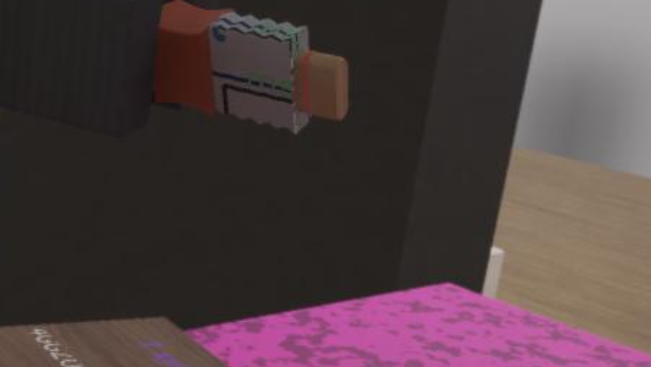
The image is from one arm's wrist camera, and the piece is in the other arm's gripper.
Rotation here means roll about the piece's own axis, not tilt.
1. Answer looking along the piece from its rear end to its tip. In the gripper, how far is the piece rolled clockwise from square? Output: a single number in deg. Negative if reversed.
20
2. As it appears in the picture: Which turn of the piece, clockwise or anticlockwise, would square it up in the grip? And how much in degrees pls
20° clockwise
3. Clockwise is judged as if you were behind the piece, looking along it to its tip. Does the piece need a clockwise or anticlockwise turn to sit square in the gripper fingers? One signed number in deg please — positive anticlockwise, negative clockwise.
20
